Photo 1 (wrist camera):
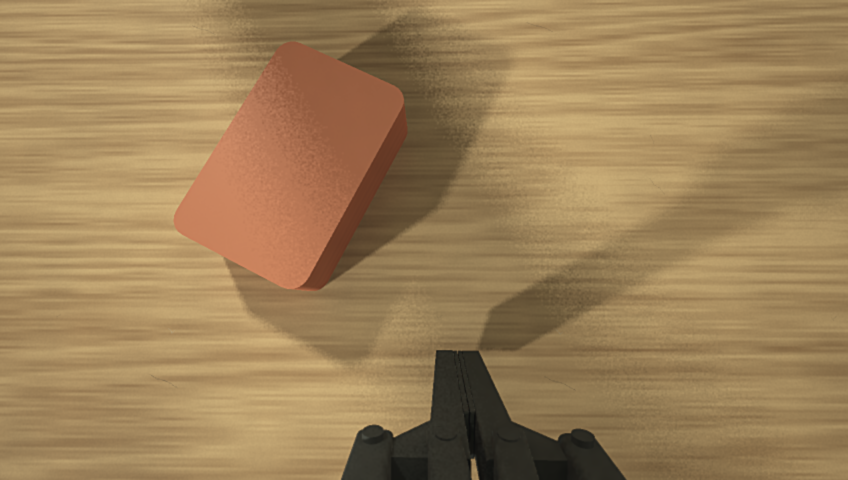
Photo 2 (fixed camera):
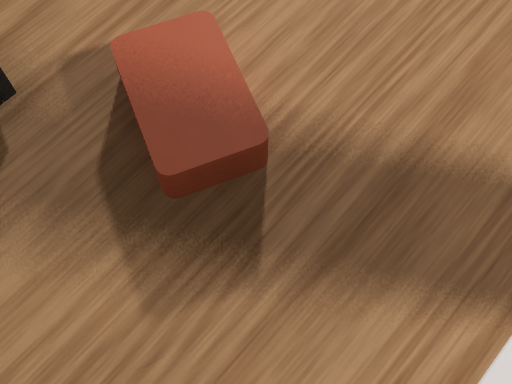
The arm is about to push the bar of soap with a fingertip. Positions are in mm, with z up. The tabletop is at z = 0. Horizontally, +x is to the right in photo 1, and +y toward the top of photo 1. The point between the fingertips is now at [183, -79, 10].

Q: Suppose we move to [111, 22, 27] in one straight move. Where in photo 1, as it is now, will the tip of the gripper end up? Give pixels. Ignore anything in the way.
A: [256, 82]

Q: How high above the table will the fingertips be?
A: 27 mm

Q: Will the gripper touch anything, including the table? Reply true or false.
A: true

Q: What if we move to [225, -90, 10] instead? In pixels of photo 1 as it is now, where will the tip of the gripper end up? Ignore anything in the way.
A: [578, 401]

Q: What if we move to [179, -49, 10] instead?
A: [446, 283]

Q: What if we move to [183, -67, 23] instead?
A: [459, 337]

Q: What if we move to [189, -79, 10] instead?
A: [475, 367]
